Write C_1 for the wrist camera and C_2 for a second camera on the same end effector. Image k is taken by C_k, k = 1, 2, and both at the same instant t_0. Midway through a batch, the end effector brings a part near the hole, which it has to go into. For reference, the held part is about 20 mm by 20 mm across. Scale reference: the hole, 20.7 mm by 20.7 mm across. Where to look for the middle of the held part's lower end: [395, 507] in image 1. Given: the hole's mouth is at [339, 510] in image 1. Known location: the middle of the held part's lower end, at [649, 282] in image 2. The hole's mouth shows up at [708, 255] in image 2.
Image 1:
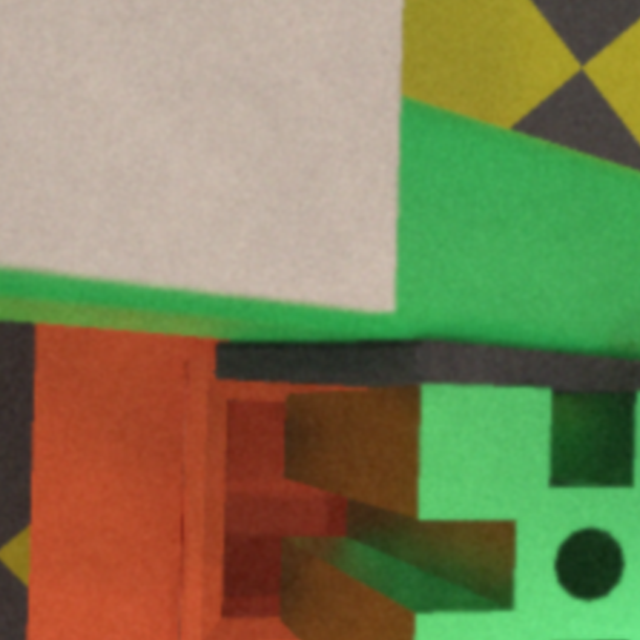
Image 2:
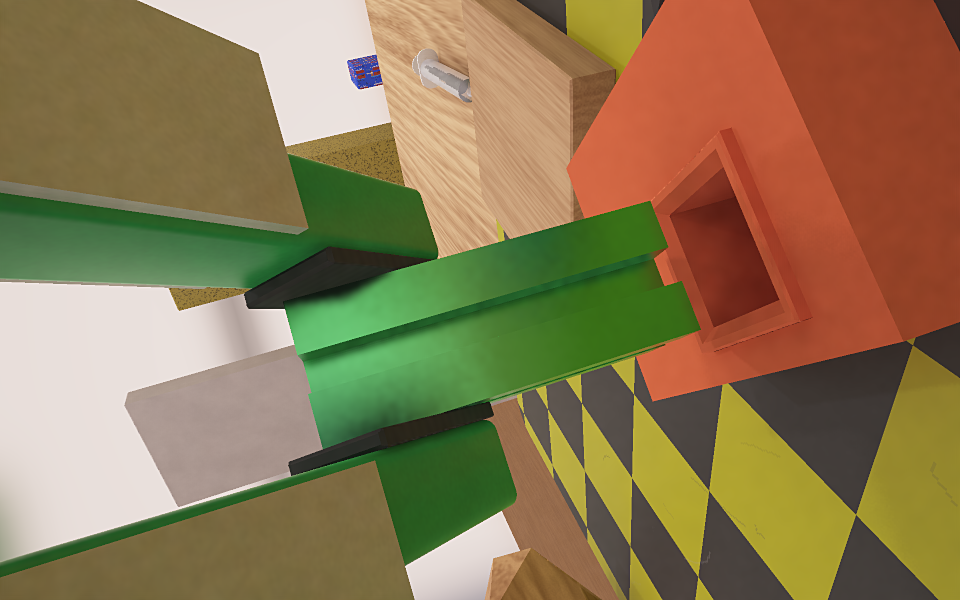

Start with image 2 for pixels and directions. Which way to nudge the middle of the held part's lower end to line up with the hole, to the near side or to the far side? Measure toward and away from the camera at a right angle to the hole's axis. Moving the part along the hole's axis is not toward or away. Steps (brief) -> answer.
Tip at [649, 282], hole at [708, 255]
Gap along the axis ≈ 9.2 mm
Pushed straight in, it lands at [700, 266]
Its miss has a component of 10.9 px to the far side
Scale that way ≈ 3.32 px/mm
Offset = 10.9 / 3.32 = 3.3 mm
So: near side

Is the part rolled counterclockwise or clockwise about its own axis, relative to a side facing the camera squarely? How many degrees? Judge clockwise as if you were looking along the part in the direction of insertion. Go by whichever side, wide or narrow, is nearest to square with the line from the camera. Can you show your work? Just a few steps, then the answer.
Across its tip, its midline runs from [627, 224] to [672, 342]
Square to the camera, that would run from [630, 221] to [668, 343]
So it's rolled about 8° counterclockwise
So: counterclockwise, 8°

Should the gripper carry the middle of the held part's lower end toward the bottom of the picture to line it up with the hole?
no
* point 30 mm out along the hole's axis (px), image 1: [406, 535]
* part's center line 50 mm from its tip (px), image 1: [570, 558]
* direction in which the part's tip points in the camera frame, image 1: [-0.39, -0.01, 0.92]
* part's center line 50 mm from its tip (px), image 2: [336, 376]
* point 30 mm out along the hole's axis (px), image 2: [528, 308]
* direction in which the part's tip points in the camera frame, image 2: [0.94, -0.27, 0.19]
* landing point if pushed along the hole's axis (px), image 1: [375, 502]

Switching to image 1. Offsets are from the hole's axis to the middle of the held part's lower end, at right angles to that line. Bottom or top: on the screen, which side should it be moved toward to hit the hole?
bottom
